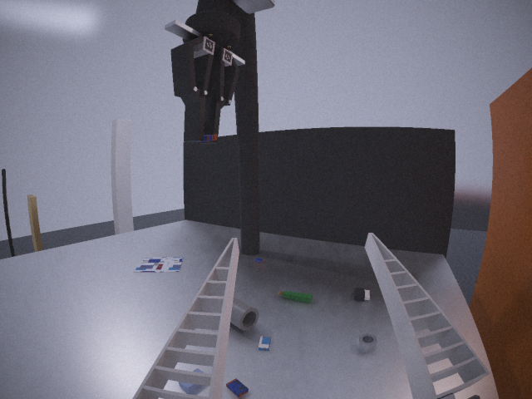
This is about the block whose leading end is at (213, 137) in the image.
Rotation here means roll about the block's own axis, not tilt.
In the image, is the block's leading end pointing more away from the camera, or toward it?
toward
